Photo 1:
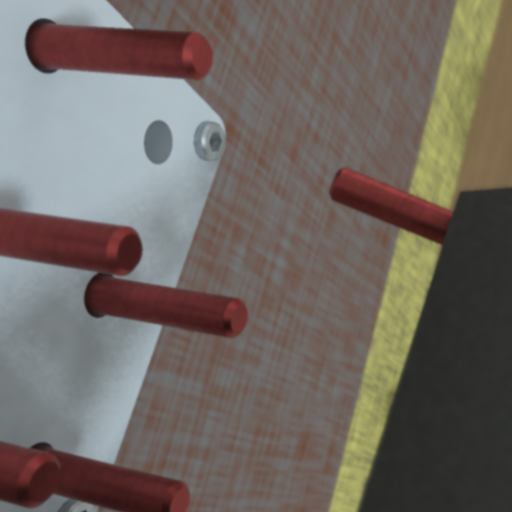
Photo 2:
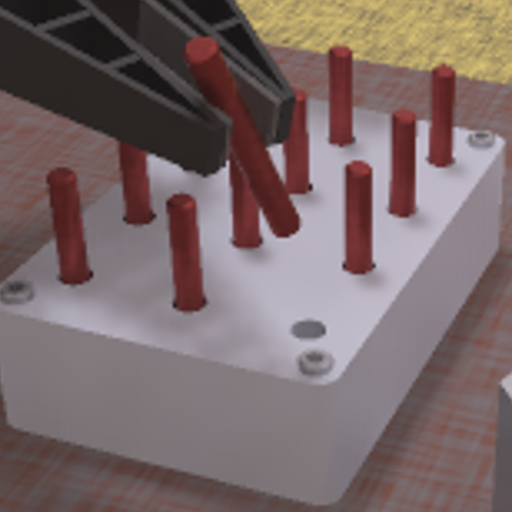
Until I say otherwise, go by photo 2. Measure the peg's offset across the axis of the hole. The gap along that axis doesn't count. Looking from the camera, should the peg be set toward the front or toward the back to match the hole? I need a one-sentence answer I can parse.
It should be set toward the back.
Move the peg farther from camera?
Yes
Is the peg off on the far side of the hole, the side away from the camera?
No
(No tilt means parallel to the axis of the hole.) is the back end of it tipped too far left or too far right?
left
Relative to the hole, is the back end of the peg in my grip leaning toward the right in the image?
No
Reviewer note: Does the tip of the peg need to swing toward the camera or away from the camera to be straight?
The tip needs to swing 17° toward the camera.
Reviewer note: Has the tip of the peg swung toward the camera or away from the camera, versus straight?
The tip has swung 17° away from the camera.
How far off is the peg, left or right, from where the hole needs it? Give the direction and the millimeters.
3.3 mm left
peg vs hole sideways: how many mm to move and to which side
3.3 mm, right
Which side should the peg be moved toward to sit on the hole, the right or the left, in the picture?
right
